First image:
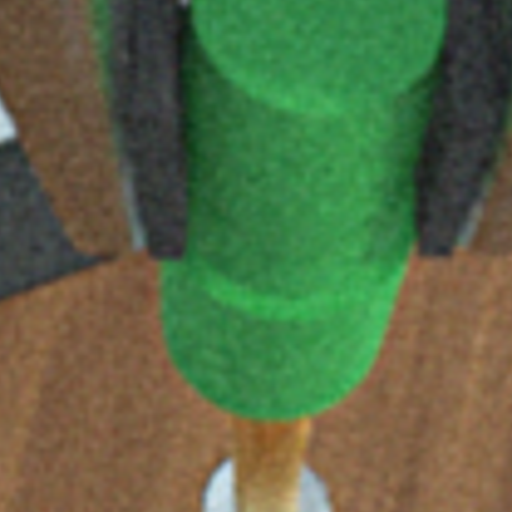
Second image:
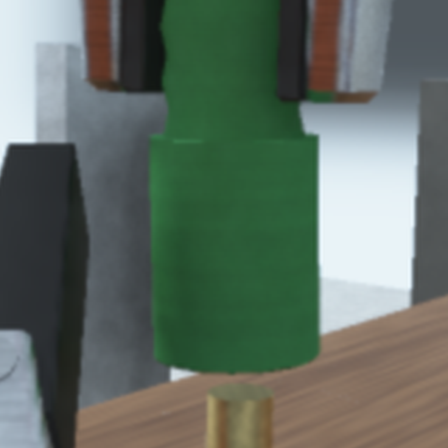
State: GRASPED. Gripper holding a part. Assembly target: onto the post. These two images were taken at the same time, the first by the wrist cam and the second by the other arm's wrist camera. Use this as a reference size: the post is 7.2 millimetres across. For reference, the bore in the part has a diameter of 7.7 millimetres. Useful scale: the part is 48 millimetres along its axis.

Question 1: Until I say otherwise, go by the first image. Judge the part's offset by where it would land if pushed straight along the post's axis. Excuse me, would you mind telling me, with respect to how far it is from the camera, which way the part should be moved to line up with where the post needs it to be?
Nearer the camera
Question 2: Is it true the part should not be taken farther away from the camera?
Yes
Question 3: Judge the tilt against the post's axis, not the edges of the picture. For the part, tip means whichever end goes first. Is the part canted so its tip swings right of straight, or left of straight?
Left
